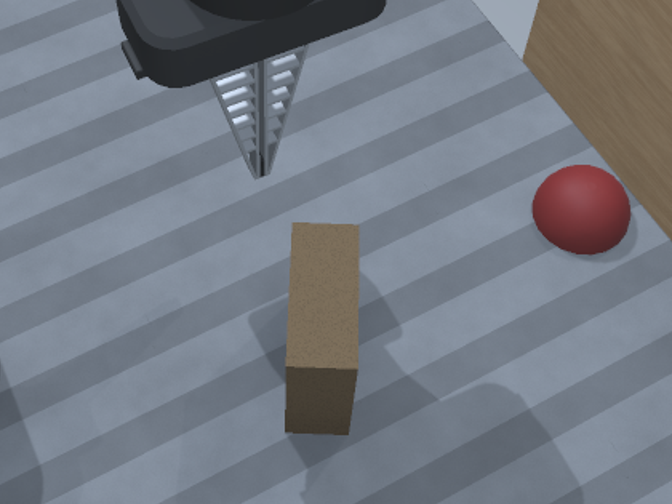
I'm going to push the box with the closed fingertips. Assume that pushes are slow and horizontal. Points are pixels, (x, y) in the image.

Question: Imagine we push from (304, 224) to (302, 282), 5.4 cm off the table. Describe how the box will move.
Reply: It slides, and turns counterclockwise by about 15° (seen from above).

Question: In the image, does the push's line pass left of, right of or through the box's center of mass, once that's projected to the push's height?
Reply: Left of it

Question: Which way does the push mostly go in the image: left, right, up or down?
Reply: down
